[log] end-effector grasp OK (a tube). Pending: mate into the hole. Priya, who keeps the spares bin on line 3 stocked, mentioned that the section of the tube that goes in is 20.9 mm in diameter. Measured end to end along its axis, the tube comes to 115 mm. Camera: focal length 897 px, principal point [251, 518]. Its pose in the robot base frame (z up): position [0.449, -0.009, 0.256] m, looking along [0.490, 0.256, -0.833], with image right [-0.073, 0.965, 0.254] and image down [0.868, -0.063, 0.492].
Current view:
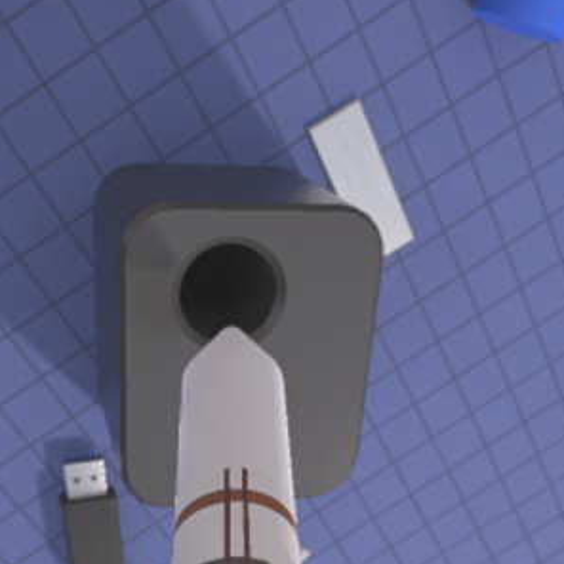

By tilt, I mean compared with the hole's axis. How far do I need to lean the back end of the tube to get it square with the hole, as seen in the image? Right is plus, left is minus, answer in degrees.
12.8°
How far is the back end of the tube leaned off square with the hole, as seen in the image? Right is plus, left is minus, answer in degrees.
-12.8°
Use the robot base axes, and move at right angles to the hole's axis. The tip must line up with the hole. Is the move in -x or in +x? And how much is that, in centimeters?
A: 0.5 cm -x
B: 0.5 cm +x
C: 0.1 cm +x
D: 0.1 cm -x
A
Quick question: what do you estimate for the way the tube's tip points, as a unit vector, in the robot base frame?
[-0.24, 0.20, -0.95]
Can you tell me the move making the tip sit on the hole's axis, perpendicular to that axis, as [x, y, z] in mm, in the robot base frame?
[-4.8, 3.0, 0.0]
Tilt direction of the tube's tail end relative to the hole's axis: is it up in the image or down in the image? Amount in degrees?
down, 12.8 degrees
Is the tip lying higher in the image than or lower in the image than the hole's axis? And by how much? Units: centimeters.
lower, 0.5 cm
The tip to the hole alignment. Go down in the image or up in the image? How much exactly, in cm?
up, 0.5 cm
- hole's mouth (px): [230, 296]
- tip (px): [231, 337]
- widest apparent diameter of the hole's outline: 102 px
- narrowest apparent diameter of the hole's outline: 95 px
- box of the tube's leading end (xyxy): [219, 327, 243, 347]
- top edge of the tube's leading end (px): [231, 327]
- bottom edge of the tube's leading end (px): [231, 347]
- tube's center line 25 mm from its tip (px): [232, 404]
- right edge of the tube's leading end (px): [243, 337]
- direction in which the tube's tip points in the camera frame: [-0.03, -0.69, 0.73]
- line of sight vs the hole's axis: 21.1 degrees
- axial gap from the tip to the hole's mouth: 1.5 cm
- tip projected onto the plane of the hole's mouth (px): [216, 316]
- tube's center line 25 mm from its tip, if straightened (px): [261, 378]
